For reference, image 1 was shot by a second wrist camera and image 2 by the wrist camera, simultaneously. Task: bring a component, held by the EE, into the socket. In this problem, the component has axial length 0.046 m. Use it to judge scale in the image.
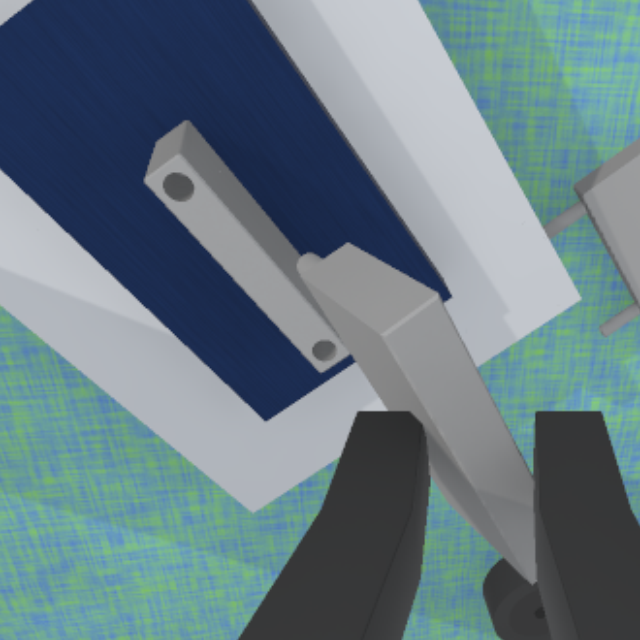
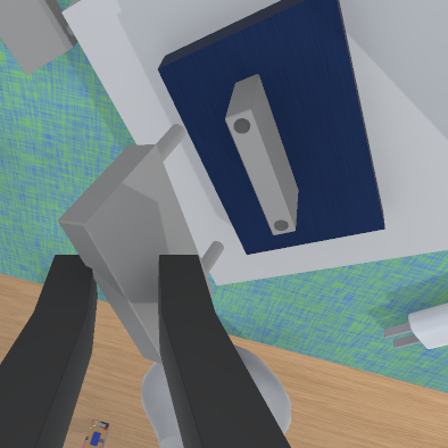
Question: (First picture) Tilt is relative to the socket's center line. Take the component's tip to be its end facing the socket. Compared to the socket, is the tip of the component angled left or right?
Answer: Left.
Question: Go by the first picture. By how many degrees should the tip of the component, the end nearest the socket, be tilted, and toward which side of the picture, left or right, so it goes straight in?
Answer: 16.7° to the right
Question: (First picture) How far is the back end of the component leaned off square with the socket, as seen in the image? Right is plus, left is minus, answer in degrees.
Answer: 16.7°
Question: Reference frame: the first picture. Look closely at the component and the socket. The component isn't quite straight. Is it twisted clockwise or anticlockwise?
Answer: clockwise
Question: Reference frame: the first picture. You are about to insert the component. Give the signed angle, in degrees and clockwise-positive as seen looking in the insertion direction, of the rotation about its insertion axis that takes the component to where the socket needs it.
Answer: -7.2°
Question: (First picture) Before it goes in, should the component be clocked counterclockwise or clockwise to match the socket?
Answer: counterclockwise
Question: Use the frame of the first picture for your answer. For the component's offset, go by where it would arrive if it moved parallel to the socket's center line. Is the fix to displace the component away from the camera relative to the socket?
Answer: No
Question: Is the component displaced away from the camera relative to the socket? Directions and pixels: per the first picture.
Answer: Yes
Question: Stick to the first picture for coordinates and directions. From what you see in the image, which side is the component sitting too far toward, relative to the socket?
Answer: The right
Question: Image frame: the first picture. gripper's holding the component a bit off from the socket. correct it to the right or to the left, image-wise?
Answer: to the left
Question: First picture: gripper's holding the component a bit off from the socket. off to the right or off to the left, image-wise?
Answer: to the right
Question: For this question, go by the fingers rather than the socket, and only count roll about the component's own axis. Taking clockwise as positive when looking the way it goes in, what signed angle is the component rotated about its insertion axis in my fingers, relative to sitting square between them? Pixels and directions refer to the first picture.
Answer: -25.4°
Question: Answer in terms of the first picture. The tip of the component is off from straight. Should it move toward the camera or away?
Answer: toward
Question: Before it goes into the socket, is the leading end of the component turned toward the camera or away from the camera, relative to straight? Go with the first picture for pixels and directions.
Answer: away
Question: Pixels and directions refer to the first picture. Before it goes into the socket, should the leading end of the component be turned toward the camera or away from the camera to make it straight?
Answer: toward
